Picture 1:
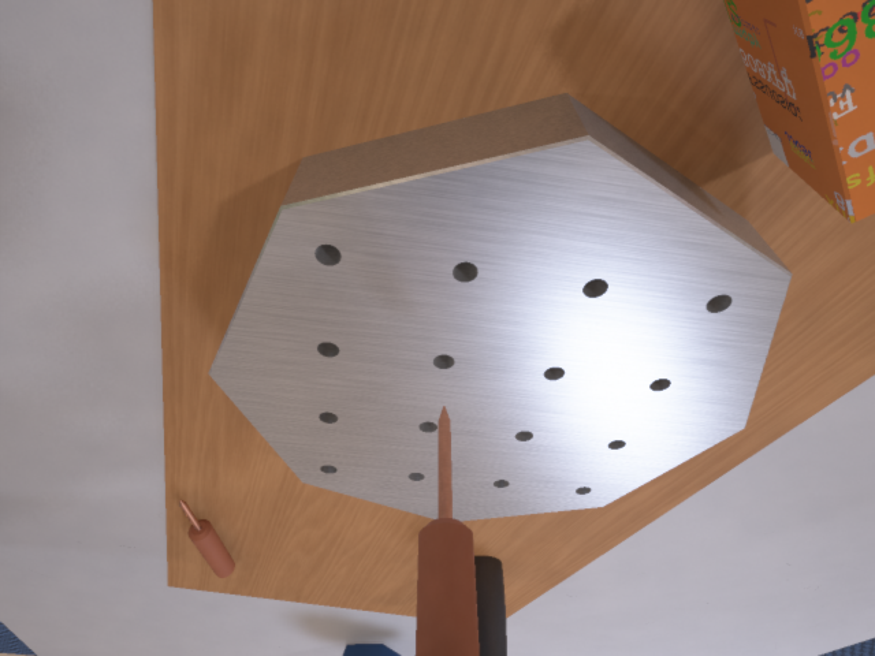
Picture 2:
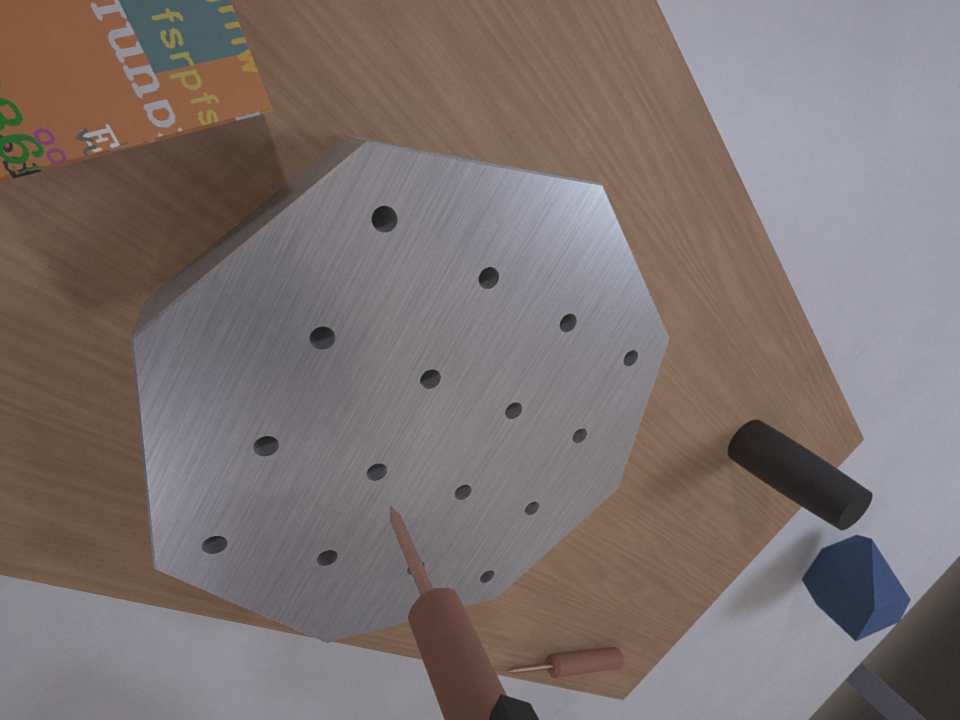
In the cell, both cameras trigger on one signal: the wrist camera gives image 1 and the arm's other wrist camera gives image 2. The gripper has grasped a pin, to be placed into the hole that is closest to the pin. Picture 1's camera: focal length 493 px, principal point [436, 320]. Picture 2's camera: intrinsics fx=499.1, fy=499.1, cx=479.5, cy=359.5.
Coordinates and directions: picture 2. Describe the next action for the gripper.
It's lined up and straight, so guide it straight in.
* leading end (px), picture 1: [444, 406]
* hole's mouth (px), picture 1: [443, 362]
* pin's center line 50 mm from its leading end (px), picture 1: [446, 628]
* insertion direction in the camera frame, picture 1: [0.01, -0.69, 0.73]
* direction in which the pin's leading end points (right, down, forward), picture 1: [0.00, -0.69, 0.73]
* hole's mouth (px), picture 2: [376, 472]
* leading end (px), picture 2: [390, 506]
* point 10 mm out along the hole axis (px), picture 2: [386, 494]
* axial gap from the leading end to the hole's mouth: 15 mm
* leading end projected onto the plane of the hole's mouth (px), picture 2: [376, 471]
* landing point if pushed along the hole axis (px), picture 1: [444, 361]
